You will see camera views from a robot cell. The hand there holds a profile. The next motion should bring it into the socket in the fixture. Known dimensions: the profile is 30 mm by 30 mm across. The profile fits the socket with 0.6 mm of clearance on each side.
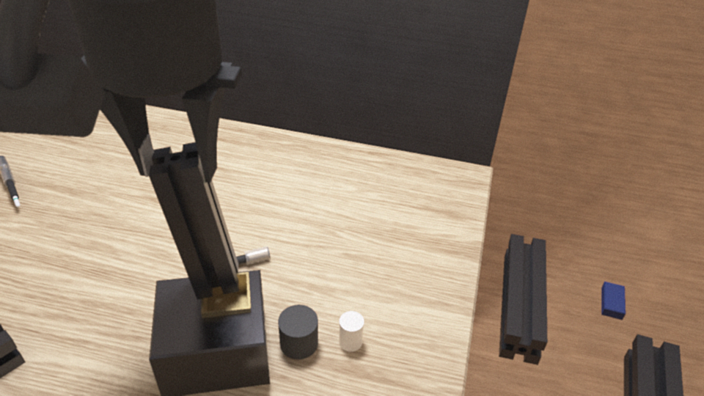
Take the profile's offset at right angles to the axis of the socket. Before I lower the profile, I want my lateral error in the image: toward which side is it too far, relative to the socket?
The left.

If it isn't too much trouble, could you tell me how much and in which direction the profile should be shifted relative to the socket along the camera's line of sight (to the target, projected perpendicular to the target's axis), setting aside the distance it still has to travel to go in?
9 mm toward the camera

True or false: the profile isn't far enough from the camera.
False

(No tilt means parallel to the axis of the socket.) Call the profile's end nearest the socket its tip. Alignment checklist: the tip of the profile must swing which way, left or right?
left

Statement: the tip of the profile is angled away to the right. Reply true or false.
true

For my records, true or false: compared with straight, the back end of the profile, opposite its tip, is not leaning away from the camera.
False

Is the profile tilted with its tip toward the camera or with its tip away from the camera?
It's tilted 6° with its tip toward the camera.

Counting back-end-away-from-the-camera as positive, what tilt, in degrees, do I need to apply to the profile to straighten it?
-6 degrees

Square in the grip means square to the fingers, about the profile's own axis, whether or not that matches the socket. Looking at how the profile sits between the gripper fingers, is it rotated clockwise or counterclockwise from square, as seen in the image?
Counterclockwise

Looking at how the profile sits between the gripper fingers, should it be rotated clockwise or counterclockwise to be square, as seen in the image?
Clockwise
